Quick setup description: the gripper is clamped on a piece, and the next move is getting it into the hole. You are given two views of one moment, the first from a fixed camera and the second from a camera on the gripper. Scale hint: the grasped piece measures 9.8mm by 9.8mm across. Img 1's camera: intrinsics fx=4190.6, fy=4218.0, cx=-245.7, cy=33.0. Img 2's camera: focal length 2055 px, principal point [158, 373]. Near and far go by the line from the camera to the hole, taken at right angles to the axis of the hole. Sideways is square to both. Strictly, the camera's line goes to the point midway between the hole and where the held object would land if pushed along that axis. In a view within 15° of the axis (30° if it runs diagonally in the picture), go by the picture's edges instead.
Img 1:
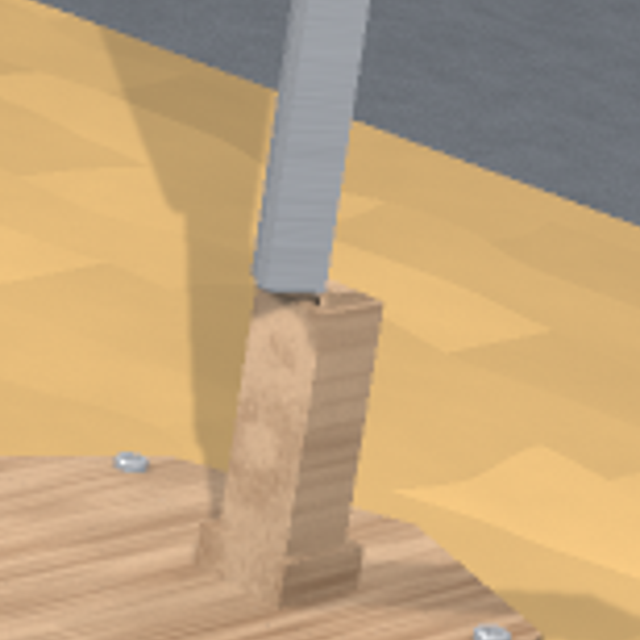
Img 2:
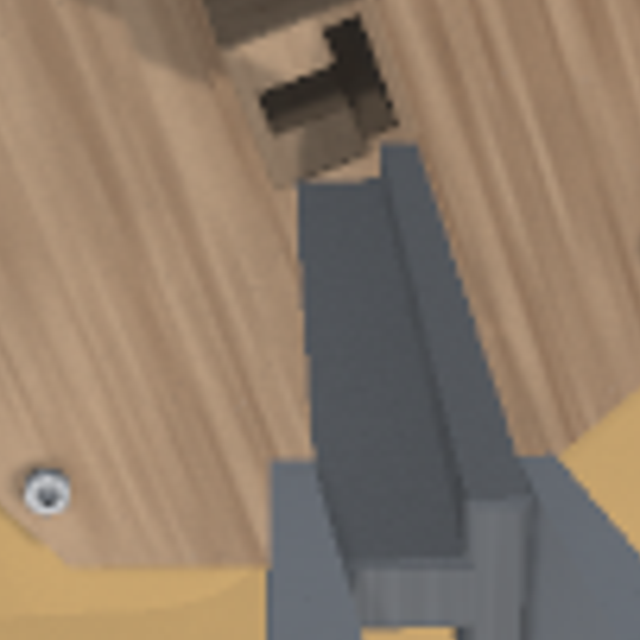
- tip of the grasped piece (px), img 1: [278, 285]
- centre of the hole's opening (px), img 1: [320, 292]
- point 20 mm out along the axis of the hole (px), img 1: [341, 159]
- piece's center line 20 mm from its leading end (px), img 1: [298, 147]
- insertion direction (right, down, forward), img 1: [-0.12, 0.96, 0.25]
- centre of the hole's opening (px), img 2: [322, 93]
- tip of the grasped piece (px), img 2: [356, 199]
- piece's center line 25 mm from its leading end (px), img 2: [372, 289]
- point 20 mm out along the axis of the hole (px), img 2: [357, 163]
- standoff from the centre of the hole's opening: 2 mm
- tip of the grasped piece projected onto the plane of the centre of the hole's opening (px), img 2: [352, 192]
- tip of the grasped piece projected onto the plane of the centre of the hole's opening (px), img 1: [276, 298]

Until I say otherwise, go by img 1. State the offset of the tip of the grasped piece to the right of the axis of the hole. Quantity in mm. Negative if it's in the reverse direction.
-6

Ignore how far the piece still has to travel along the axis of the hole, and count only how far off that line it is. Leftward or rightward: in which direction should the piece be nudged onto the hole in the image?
Rightward

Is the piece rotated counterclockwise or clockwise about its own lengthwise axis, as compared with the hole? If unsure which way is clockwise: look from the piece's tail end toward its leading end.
clockwise

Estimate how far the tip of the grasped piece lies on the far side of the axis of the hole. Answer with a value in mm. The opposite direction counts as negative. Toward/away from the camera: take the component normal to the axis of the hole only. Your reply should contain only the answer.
-7

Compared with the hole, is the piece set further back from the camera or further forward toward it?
Further forward

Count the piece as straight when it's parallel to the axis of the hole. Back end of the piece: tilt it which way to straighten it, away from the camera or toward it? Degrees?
Toward the camera, 6.2°

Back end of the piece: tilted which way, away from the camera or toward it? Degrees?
Away from the camera, 6.2°
